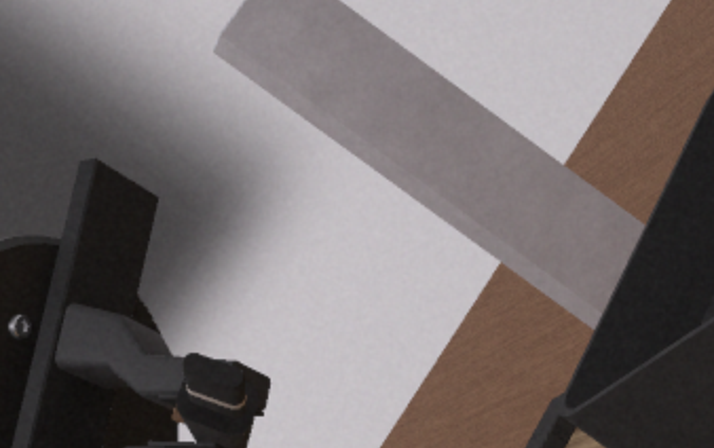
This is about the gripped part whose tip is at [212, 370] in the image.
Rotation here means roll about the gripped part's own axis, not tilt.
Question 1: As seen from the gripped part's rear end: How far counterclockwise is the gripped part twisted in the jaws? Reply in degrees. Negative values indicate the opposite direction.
9

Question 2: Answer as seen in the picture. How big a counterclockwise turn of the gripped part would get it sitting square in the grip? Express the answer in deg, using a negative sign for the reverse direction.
9

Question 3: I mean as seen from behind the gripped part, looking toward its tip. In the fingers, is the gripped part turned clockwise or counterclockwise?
Counterclockwise
